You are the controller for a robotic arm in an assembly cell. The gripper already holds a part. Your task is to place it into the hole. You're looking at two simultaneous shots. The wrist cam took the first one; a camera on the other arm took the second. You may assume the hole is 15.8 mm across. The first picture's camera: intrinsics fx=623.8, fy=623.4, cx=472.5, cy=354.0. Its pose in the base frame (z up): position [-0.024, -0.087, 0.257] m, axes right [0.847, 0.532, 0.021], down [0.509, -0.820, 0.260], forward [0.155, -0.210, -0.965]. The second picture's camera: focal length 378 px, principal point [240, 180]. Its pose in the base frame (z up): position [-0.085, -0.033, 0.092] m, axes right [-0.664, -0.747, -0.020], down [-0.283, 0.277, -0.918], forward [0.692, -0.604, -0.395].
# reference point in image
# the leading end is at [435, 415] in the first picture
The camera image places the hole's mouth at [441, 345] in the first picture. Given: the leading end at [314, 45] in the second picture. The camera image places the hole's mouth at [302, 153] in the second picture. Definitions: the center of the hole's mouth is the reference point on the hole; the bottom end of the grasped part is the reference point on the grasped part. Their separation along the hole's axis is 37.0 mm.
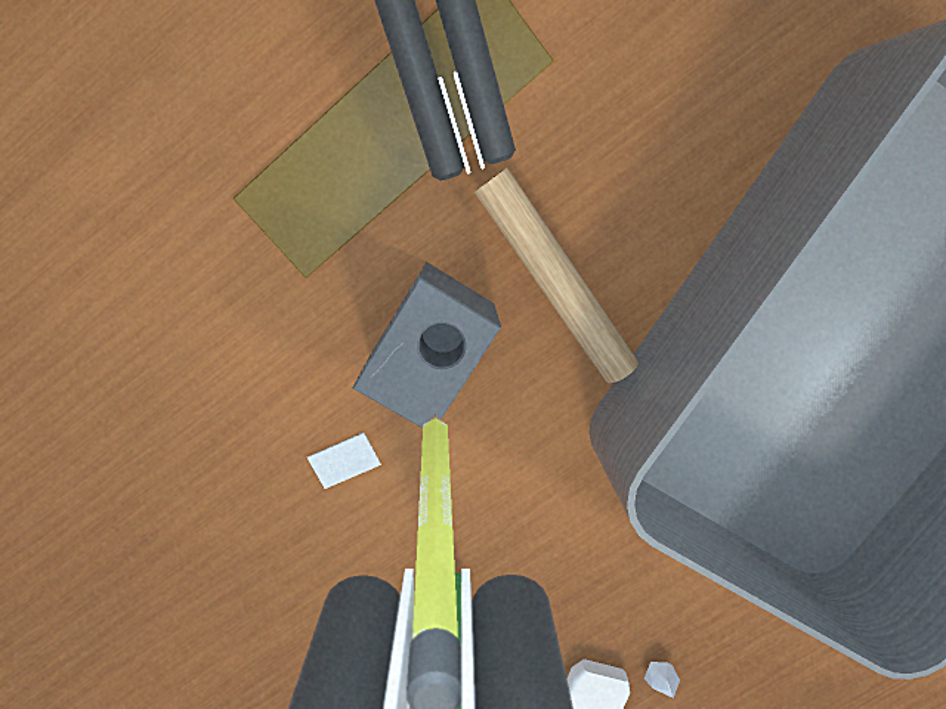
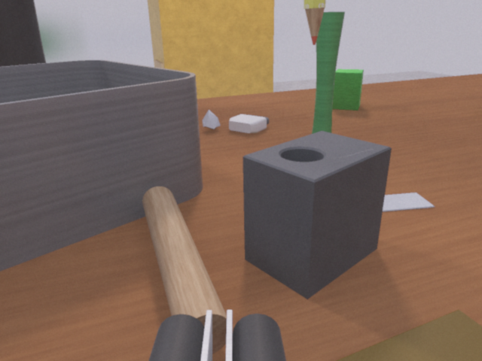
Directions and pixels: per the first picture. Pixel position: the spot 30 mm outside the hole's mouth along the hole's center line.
[438, 370]
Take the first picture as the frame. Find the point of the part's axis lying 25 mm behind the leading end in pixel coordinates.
[435, 451]
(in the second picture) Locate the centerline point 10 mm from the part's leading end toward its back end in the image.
[314, 14]
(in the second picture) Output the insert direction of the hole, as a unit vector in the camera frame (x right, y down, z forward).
[0.02, 0.92, 0.40]
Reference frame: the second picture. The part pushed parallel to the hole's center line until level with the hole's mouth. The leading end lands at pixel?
[308, 144]
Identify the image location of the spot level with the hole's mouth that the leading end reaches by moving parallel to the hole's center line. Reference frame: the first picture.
[439, 378]
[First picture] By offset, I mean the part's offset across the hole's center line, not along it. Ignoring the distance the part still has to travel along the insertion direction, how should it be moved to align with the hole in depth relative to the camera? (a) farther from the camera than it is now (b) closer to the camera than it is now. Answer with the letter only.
b
